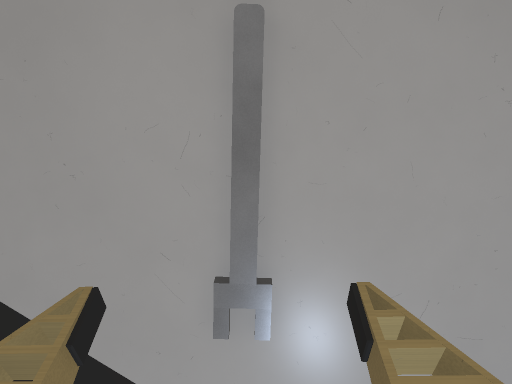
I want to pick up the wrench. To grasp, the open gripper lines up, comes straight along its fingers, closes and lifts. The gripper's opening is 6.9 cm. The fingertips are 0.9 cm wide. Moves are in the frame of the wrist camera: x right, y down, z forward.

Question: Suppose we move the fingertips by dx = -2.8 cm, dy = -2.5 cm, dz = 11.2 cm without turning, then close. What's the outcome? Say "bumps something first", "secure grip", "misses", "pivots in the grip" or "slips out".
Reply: bumps something first

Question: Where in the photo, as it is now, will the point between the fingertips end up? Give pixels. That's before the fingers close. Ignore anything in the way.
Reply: (194, 198)

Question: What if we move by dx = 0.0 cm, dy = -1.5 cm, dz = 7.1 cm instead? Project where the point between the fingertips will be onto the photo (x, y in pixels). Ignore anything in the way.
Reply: (238, 221)

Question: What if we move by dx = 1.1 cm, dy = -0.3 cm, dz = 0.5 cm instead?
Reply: (262, 279)
